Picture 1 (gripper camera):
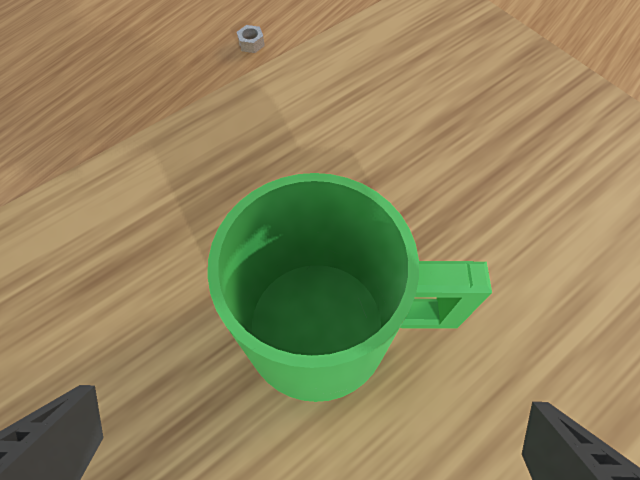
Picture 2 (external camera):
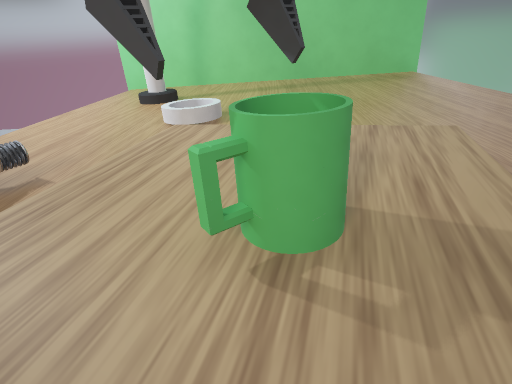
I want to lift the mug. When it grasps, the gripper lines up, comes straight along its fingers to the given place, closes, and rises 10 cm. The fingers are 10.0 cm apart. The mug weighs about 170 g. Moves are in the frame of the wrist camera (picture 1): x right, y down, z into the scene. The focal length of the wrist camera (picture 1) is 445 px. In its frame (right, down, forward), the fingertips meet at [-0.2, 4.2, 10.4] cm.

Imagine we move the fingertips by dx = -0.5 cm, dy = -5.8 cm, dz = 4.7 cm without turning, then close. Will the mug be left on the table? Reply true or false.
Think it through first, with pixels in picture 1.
Open fingertips: [153, 189] and [446, 197]
Their height above the table: 8.4 cm
Way in: clear.
The fingers overlap it by 0.1 cm from their tips.
They meet a corner or a slope.
That's too steep for friction to hold.
Answer: true

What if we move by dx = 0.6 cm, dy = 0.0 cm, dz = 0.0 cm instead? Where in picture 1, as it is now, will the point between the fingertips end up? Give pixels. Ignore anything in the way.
[335, 420]

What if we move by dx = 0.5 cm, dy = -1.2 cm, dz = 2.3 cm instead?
[330, 344]

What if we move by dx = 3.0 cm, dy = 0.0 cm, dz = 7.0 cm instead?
[390, 347]

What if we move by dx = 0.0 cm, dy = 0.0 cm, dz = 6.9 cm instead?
[314, 348]

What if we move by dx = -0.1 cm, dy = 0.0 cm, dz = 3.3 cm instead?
[310, 376]

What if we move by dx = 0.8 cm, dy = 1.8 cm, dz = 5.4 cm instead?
[336, 409]
